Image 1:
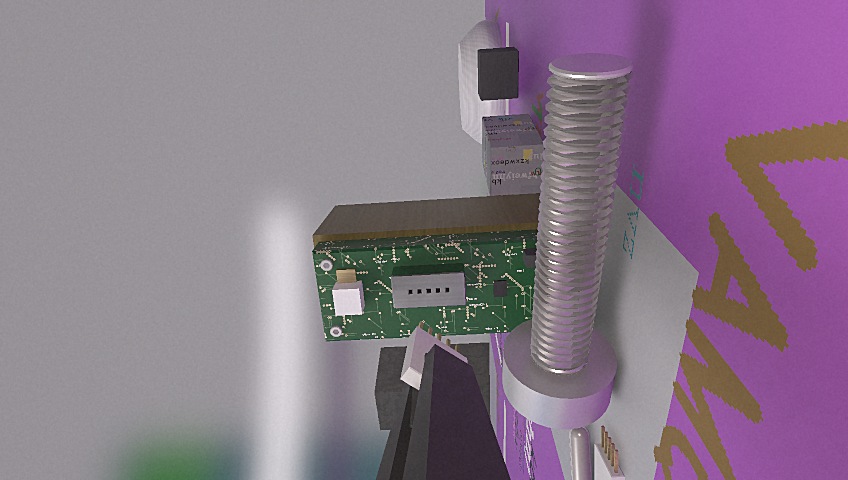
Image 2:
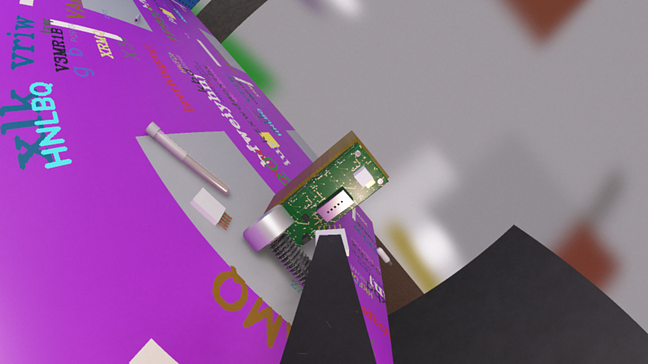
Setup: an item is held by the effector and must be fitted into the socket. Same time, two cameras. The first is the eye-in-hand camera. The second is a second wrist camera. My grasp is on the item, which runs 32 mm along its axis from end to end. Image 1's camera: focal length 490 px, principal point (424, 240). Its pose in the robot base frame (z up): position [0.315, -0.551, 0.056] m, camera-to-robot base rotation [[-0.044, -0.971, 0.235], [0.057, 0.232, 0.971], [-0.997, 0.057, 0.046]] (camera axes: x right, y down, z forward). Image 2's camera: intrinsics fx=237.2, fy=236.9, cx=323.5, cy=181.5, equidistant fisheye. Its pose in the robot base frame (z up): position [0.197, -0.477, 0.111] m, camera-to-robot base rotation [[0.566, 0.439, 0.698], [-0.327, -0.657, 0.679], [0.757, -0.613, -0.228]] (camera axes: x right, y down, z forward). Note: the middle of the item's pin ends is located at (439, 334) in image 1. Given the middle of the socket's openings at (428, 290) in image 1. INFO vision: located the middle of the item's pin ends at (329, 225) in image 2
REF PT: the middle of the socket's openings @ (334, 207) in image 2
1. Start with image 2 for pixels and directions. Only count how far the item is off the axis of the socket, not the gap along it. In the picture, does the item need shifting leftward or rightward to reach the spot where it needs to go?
It needs shifting rightward.

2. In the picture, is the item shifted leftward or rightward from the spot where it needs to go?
It's shifted leftward.

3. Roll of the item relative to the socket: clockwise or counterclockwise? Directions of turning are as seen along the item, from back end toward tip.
clockwise

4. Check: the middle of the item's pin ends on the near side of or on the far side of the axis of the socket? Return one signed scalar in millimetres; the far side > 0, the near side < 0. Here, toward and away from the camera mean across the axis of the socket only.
0.5
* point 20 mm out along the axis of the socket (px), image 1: (427, 315)
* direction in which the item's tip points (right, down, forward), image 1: [0.07, -0.28, 0.96]
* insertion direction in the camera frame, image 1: [0.02, -0.32, 0.95]
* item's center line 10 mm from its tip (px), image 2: (330, 233)
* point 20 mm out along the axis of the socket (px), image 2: (335, 218)
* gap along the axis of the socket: 29.1 mm
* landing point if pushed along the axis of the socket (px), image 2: (329, 207)
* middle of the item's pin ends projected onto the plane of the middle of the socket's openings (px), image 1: (438, 295)
